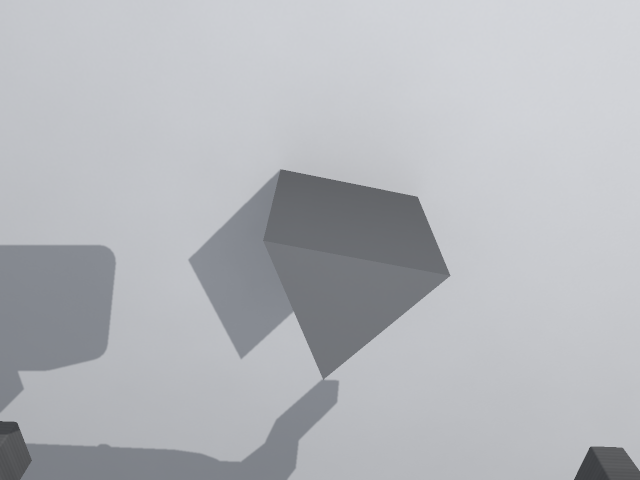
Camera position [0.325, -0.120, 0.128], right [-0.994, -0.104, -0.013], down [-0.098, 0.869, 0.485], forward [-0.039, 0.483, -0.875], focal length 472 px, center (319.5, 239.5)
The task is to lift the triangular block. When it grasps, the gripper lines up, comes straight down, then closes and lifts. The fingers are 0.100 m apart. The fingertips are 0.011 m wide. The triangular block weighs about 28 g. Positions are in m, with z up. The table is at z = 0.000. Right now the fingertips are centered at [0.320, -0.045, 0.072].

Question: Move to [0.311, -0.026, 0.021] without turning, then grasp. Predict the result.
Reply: The fingers miss it, and close on air.
